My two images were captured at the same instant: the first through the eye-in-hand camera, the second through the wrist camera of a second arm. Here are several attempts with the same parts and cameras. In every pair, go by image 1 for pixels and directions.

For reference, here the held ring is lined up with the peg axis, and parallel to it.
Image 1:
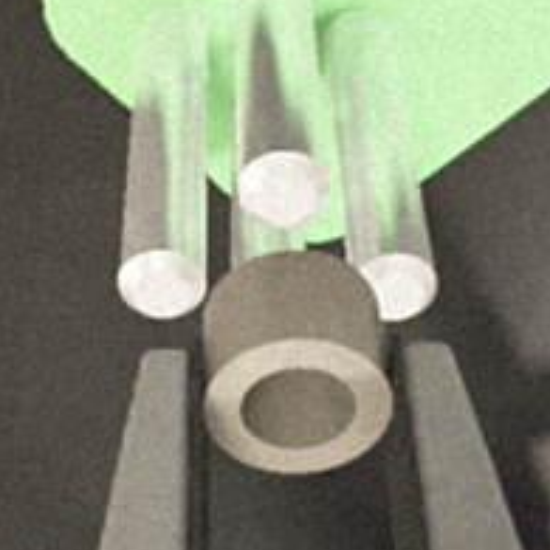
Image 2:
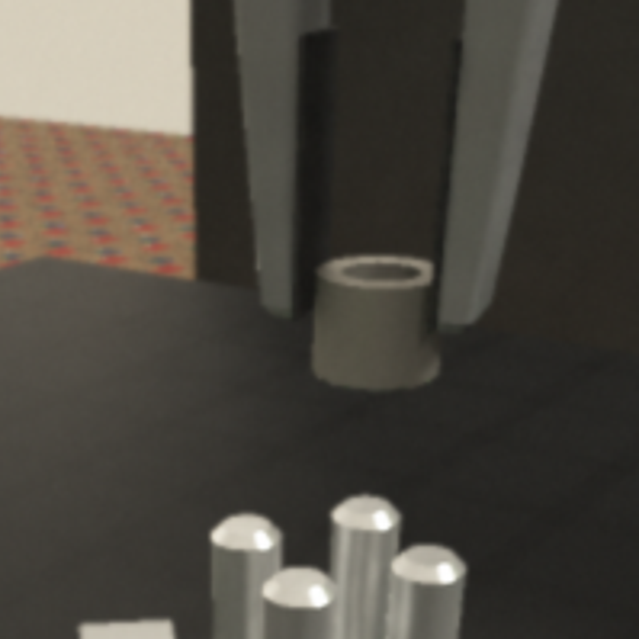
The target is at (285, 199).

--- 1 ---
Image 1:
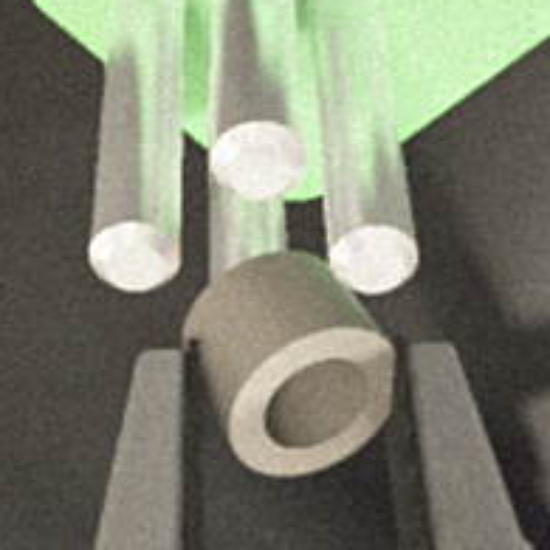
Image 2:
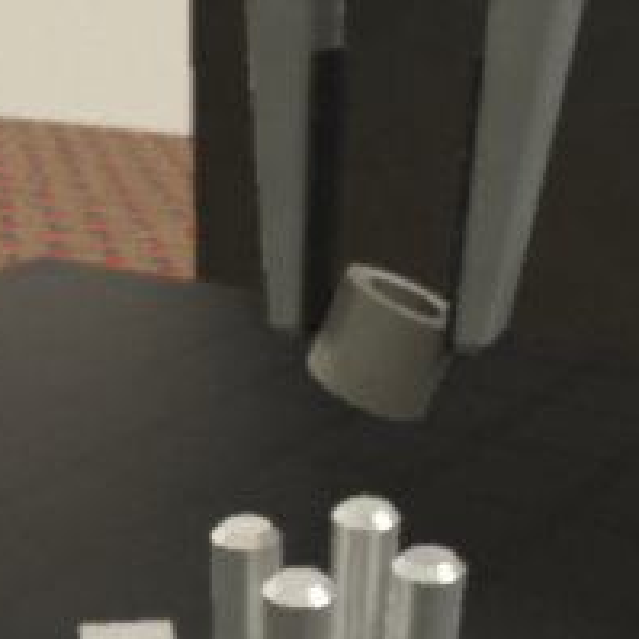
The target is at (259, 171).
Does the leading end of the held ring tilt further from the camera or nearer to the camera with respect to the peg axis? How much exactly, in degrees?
Further, 5°

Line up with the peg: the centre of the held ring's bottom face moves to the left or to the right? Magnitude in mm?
Right, 0.3 mm

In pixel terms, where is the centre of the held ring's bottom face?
(263, 323)

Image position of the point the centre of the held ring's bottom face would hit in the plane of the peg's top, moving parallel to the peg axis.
(258, 204)

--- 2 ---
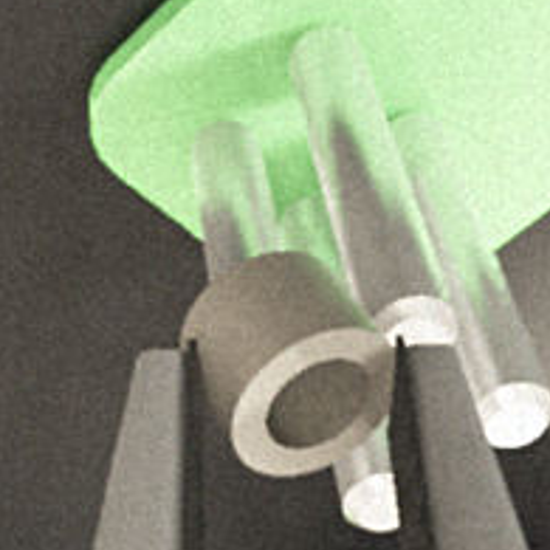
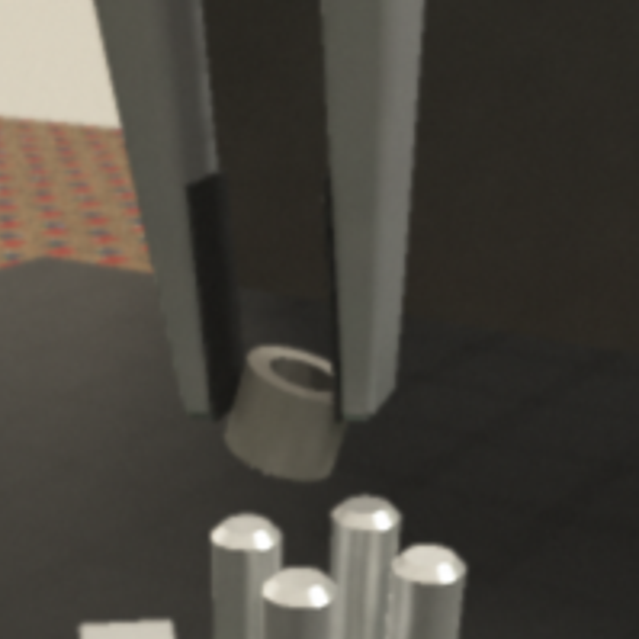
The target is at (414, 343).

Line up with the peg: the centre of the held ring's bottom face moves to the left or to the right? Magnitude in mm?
Right, 15.9 mm

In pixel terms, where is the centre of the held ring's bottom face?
(261, 323)

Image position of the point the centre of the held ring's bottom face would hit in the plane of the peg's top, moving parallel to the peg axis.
(257, 302)

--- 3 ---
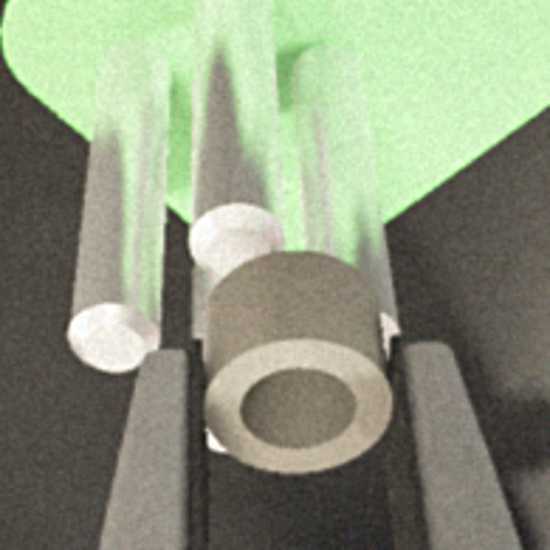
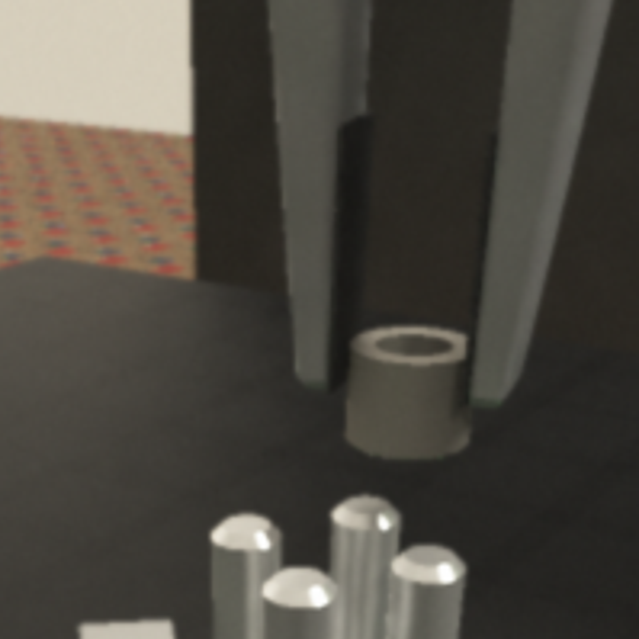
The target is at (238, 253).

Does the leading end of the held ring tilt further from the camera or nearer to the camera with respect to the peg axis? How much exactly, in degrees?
0°

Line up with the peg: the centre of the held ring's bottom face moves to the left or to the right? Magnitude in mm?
Left, 5.6 mm

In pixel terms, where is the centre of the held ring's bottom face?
(292, 317)

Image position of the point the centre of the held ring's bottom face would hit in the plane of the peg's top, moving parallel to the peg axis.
(288, 250)
